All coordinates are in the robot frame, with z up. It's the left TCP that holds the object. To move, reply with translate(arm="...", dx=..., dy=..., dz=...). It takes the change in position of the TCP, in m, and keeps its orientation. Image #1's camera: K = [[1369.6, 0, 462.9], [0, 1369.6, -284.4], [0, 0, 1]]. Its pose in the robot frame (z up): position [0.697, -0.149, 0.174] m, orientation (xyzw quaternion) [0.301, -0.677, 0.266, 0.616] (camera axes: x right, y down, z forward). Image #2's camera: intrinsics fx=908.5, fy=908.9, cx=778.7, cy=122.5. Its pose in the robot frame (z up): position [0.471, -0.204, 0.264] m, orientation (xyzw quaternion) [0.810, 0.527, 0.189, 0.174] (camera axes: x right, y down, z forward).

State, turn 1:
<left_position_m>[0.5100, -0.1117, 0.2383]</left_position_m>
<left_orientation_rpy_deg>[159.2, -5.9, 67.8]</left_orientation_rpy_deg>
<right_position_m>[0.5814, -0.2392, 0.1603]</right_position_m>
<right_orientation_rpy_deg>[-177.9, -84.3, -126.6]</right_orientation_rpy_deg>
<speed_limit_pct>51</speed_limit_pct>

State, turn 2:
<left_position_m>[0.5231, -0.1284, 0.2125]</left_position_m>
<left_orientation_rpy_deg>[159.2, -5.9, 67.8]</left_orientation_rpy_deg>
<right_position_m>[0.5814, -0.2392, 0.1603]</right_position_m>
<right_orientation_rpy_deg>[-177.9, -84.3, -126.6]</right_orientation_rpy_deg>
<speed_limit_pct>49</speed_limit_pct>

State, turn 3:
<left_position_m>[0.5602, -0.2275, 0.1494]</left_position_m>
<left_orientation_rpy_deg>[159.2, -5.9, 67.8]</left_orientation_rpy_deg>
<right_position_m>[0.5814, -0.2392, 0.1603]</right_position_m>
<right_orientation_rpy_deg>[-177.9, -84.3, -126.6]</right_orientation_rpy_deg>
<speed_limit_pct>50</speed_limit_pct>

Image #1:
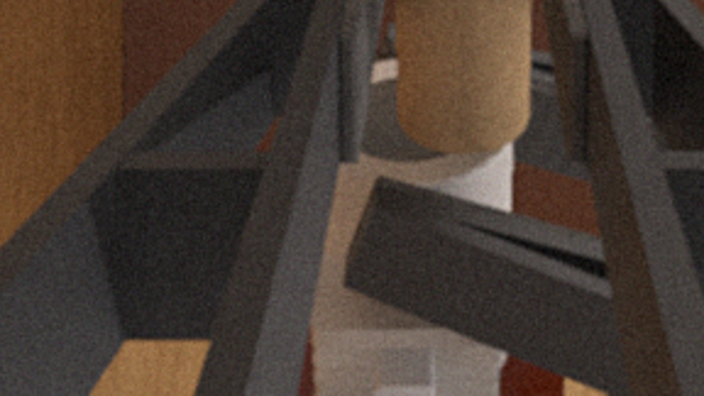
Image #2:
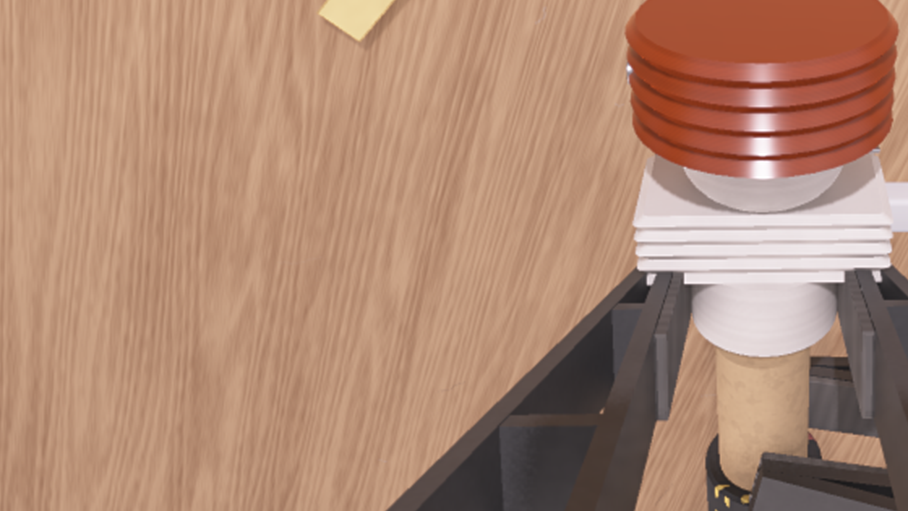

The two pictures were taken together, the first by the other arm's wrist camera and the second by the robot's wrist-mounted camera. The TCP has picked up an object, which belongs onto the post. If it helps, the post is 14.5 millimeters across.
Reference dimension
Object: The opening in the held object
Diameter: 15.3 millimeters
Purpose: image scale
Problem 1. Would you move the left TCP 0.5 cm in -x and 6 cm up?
translate(arm="left", dx=-0.0050, dy=0.0000, dz=0.0600)
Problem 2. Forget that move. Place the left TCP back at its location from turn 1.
translate(arm="left", dx=-0.0502, dy=0.1158, dz=0.0889)
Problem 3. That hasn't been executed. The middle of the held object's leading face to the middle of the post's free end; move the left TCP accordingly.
translate(arm="left", dx=-0.0001, dy=-0.0010, dz=0.0059)
